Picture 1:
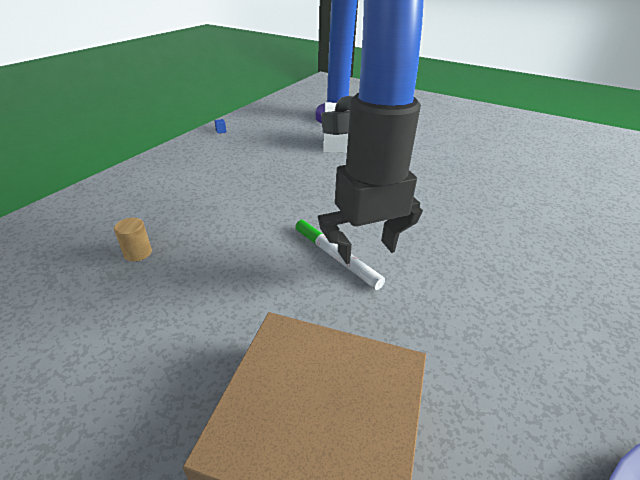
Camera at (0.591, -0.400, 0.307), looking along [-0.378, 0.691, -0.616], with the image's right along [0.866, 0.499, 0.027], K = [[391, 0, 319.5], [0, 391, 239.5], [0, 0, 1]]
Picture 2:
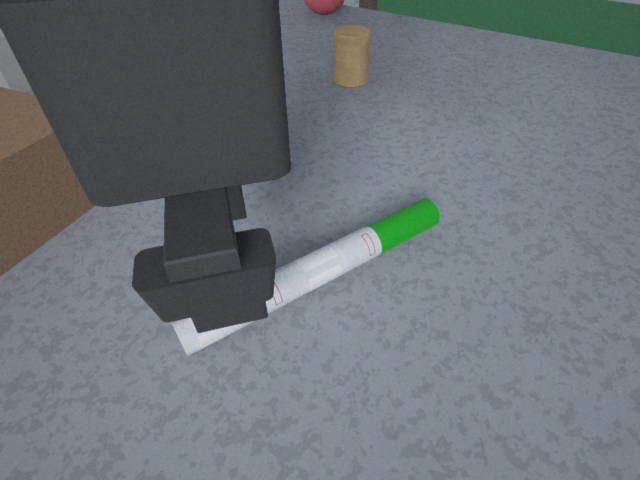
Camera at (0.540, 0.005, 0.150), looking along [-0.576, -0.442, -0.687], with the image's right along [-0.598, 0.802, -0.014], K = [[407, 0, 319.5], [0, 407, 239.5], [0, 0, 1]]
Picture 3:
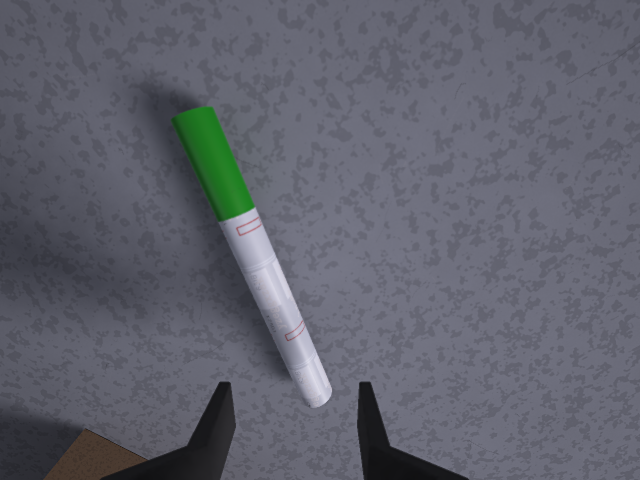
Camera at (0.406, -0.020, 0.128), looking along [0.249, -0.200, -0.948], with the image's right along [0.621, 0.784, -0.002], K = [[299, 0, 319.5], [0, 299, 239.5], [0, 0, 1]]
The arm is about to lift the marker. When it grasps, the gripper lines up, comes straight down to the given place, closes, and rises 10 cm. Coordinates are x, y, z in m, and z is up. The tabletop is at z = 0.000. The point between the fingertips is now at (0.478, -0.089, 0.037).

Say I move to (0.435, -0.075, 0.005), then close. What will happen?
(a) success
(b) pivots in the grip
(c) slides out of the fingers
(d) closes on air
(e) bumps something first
a

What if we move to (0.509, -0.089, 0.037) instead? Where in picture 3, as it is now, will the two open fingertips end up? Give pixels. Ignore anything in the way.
(285, 450) and (402, 450)
